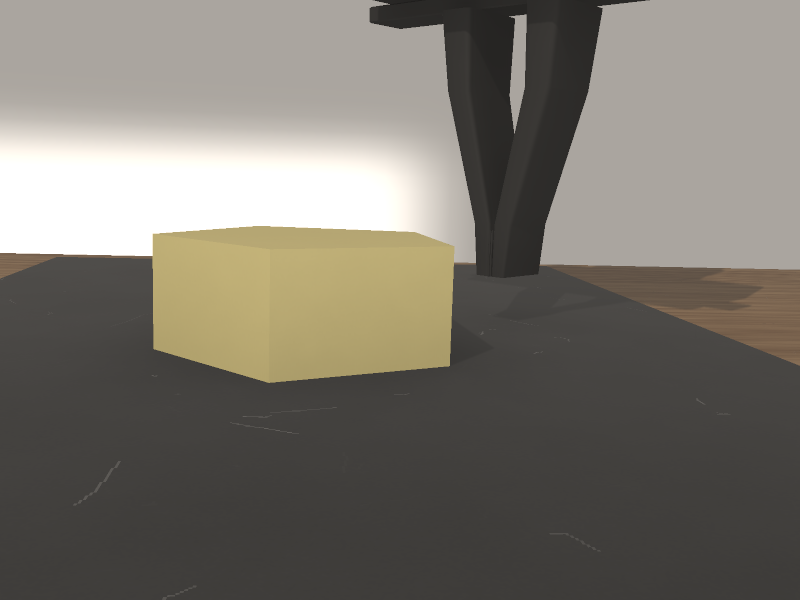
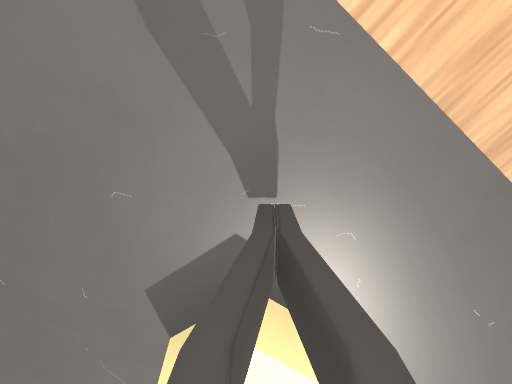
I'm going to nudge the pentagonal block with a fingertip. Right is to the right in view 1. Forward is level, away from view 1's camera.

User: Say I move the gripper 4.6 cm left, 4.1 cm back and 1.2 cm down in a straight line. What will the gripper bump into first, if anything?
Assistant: The pentagonal block
